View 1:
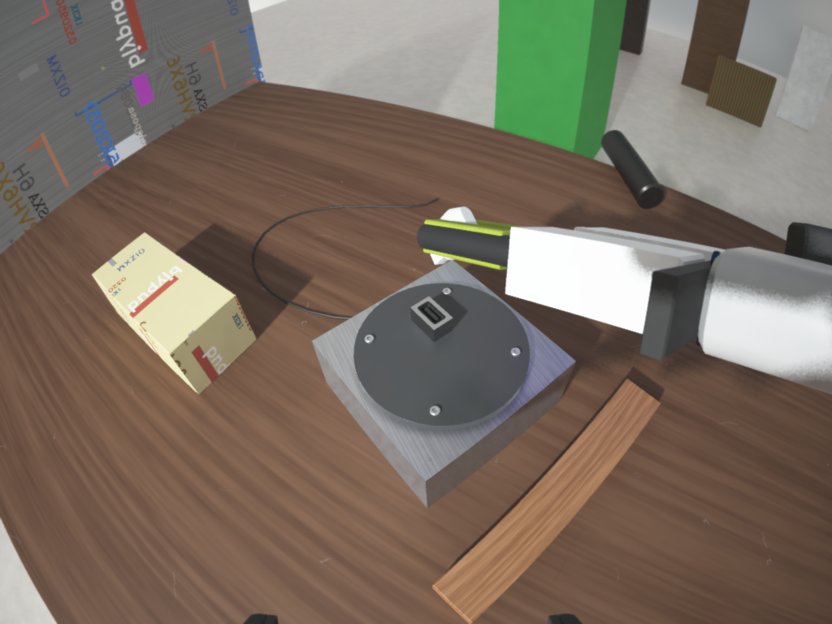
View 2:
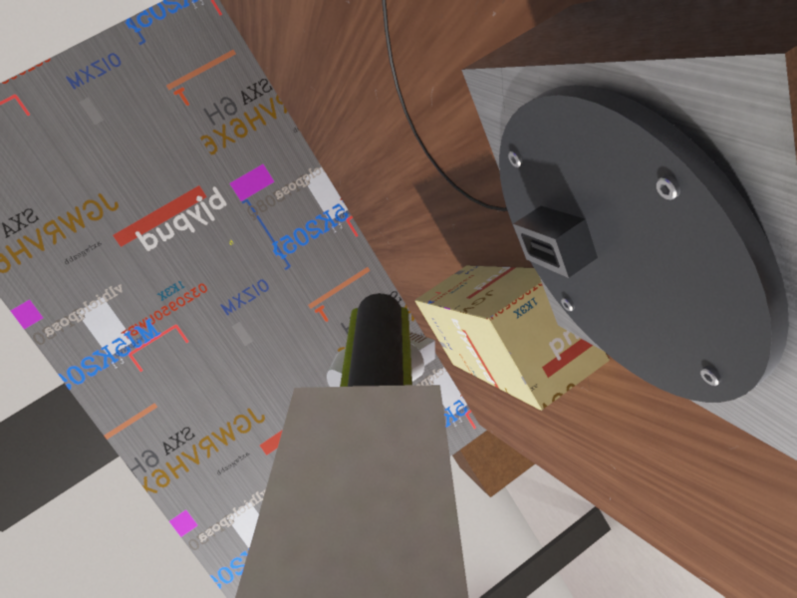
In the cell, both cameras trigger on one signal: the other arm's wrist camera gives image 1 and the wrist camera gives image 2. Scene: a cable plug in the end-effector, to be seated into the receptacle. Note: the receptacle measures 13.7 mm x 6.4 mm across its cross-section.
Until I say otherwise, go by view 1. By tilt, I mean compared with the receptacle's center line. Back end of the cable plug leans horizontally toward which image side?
Right

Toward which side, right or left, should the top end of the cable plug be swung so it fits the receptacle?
left

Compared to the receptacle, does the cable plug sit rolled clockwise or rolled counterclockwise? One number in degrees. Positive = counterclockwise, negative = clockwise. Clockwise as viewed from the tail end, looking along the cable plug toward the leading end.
-9

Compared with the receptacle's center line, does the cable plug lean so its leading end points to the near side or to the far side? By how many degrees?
Far side, 11°

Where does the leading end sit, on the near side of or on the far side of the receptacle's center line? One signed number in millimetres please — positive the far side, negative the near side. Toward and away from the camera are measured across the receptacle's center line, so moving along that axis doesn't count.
-3

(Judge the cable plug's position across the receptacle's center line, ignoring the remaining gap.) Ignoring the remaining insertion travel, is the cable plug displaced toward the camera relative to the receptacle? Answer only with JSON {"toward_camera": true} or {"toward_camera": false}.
{"toward_camera": true}
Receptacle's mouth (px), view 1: (431, 312)
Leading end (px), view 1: (434, 252)
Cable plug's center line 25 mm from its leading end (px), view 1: (465, 221)
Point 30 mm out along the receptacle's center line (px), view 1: (430, 272)
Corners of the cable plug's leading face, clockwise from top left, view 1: (424, 240), (433, 240), (444, 263), (434, 264)
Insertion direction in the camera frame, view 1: [0.05, 0.66, 0.75]
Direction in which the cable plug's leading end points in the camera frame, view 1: [-0.51, 0.44, 0.74]
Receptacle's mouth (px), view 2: (539, 250)
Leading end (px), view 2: (415, 342)
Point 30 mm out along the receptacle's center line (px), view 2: (455, 306)
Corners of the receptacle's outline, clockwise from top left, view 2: (522, 235), (551, 246), (558, 265), (529, 253)
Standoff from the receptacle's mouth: 45 mm
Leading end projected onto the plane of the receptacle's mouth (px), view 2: (547, 253)
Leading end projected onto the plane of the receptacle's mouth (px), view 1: (435, 316)

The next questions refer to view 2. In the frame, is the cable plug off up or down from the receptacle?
down

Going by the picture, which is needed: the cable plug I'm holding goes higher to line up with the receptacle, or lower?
higher

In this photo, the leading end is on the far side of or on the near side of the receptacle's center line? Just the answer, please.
Near side

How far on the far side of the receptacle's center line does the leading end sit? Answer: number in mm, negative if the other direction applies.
-3
